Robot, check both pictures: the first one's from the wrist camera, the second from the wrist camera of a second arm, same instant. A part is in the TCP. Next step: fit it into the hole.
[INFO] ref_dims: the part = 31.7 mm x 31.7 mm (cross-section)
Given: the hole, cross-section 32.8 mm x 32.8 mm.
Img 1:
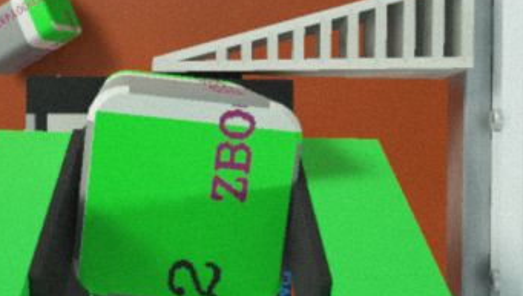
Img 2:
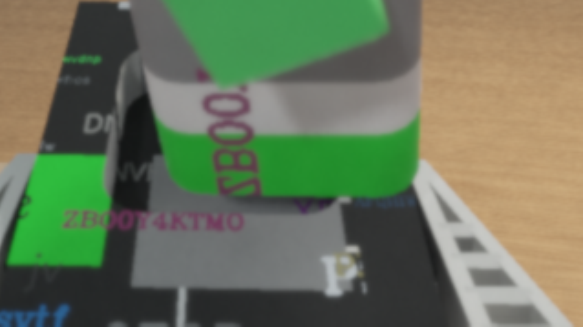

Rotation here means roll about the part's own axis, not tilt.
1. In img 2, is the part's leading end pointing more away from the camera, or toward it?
away
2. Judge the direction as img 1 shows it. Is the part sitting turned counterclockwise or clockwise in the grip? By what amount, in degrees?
5° clockwise
